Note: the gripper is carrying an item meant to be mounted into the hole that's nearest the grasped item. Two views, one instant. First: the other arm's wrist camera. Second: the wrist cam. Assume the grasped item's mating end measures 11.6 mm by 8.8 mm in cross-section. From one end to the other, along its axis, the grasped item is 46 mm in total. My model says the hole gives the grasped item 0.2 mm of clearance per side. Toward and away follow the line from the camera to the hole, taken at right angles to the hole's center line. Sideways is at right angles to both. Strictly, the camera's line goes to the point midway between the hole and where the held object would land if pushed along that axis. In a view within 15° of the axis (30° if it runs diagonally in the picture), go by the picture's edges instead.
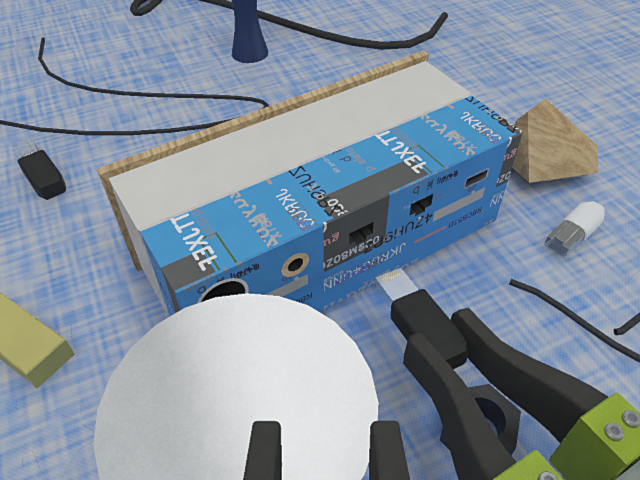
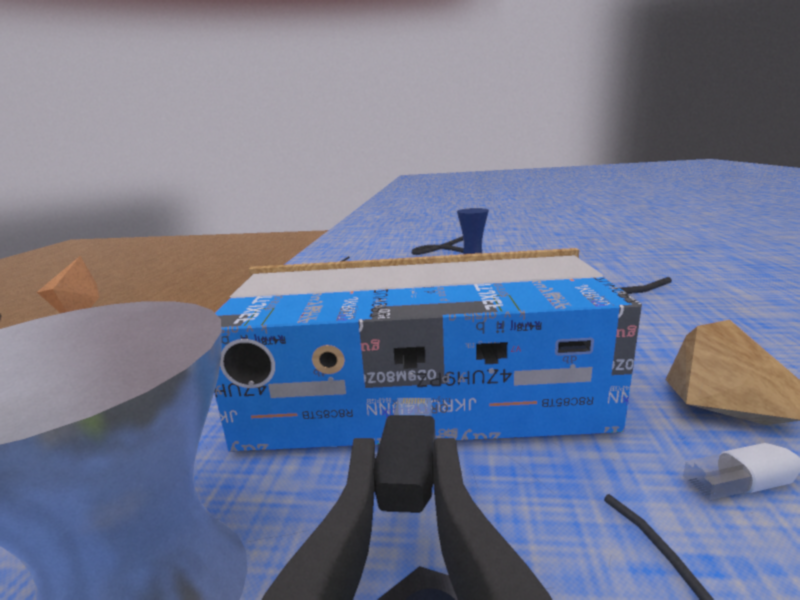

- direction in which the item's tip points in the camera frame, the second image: [0.11, -0.28, 0.95]
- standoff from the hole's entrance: 18.0 mm
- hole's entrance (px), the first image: (361, 233)
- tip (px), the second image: (414, 406)
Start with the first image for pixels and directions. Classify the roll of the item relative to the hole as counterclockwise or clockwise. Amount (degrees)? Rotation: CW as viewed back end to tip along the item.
0°
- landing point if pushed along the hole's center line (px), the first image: (362, 249)
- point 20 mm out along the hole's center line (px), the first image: (390, 265)
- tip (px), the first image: (387, 277)
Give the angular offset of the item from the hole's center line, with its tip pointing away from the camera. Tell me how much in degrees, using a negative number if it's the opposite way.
7
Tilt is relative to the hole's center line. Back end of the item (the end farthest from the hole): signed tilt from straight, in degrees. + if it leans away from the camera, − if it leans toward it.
-7°
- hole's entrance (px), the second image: (409, 355)
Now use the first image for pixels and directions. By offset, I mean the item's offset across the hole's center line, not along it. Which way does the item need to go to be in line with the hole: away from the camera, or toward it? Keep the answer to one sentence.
It needs to go toward the camera.
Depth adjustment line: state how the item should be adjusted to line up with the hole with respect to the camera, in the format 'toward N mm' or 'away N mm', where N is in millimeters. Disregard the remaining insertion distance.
toward 9.7 mm
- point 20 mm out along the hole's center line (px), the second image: (410, 382)
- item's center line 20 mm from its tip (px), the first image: (414, 312)
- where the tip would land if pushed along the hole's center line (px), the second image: (413, 379)
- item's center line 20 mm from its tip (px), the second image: (409, 439)
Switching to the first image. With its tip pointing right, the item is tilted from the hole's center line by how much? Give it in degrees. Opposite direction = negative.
3
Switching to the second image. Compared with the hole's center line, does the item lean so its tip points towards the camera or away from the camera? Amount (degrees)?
5° away
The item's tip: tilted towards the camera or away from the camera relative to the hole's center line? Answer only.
away
